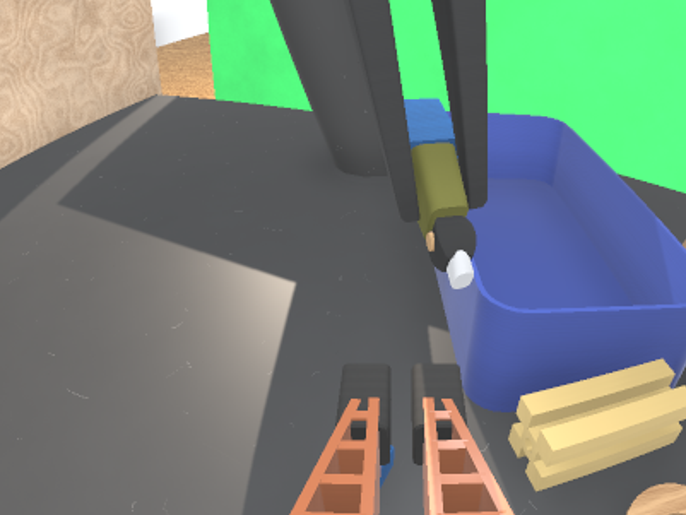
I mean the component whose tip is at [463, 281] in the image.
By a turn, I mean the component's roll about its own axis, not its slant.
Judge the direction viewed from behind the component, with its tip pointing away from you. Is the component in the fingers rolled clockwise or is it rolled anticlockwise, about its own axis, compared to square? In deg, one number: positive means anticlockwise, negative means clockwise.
9
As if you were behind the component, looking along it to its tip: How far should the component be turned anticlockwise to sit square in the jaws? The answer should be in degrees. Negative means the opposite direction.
-9
